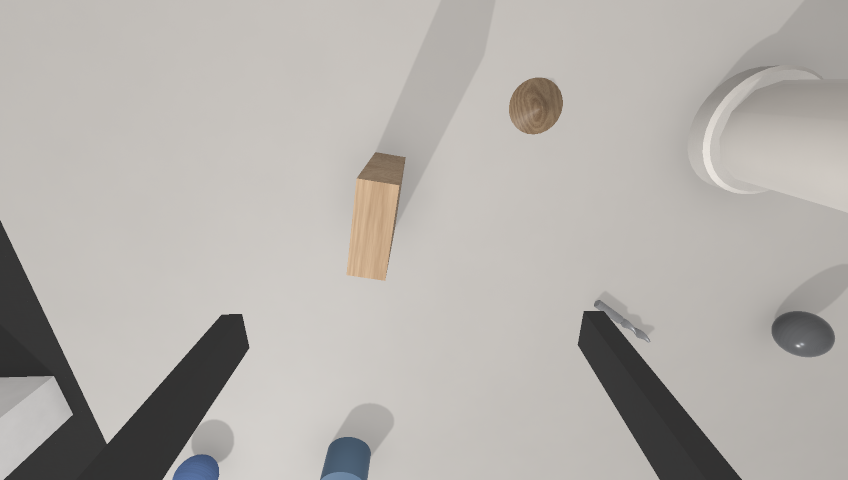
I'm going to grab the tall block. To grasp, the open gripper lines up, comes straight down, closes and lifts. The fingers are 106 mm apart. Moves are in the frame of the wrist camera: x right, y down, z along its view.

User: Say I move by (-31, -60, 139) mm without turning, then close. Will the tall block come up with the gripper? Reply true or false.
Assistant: true

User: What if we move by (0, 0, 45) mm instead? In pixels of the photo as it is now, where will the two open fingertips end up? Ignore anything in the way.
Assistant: (295, 305) and (537, 303)

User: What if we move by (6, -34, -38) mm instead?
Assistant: (193, 215) and (681, 211)

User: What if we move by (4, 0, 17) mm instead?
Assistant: (279, 319) and (572, 316)

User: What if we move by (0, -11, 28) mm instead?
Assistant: (279, 284) and (550, 282)

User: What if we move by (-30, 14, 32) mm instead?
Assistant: (208, 347) and (471, 344)

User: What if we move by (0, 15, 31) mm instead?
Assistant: (283, 349) and (547, 346)

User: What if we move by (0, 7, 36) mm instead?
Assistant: (287, 326) and (543, 324)

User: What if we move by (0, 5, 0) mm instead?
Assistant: (246, 346) and (580, 343)
